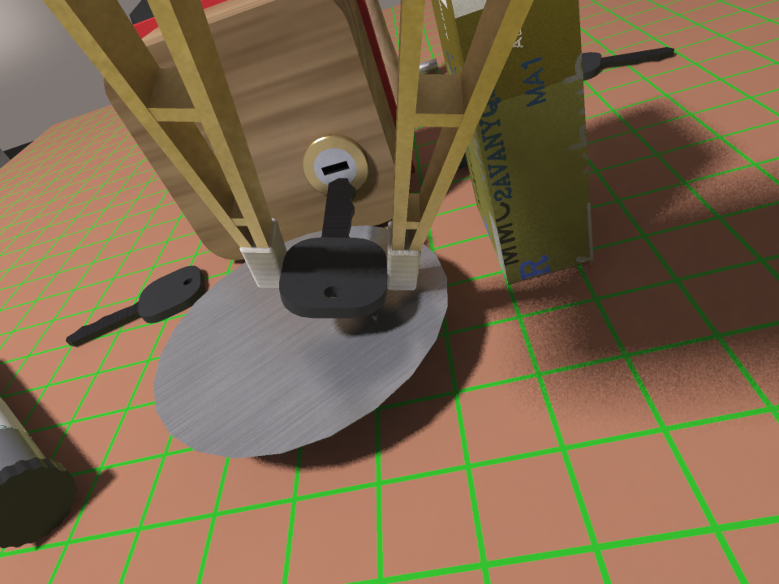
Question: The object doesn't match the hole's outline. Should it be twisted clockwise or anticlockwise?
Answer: anticlockwise
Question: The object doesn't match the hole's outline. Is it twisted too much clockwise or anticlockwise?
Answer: clockwise
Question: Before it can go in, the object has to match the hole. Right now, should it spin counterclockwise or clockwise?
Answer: counterclockwise
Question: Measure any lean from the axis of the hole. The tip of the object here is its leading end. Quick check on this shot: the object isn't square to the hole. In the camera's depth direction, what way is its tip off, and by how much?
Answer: Toward the camera, 3°
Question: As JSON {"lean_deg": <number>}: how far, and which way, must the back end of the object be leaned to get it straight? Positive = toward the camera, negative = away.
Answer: {"lean_deg": 3}
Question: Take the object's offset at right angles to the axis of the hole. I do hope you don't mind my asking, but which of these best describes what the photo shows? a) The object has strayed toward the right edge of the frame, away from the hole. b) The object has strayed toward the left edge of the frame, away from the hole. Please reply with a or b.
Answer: a
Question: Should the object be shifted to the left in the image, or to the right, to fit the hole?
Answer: It should be shifted to the left.
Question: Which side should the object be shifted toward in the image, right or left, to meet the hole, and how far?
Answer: Left, 3.4 mm
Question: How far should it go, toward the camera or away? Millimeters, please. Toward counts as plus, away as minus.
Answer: -5.9 mm
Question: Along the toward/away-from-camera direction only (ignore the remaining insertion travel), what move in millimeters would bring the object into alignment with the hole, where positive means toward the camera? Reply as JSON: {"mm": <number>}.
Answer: {"mm": -5.9}
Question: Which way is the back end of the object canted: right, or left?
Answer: It's canted right.
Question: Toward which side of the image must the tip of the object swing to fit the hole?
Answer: Right
